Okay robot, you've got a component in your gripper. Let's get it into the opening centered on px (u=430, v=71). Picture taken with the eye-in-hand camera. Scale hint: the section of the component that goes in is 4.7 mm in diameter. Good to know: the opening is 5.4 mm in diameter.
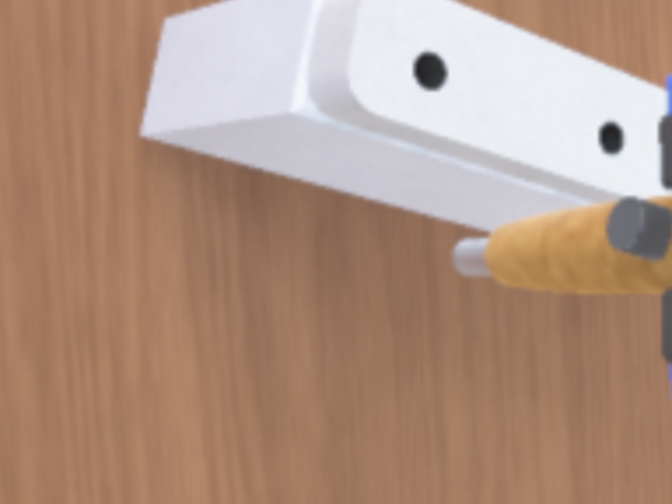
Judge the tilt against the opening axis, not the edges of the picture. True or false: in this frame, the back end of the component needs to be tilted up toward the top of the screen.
False
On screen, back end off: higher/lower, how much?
Higher, 2.3°
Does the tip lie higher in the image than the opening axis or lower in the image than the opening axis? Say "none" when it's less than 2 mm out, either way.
Lower
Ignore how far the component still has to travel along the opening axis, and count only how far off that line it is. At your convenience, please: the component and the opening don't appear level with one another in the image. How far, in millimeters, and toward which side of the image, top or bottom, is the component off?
Toward the bottom, 24.9 mm
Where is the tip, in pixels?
(467, 257)
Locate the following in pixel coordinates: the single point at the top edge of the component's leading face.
(464, 240)
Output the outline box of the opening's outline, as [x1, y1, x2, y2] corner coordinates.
[412, 50, 447, 91]
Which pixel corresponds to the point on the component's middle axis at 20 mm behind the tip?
(560, 251)
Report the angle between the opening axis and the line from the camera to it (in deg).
33.1
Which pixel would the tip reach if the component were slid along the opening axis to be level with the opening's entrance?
(453, 257)
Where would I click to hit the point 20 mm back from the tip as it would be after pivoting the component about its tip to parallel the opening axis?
(560, 257)
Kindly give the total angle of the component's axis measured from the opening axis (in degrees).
2.3
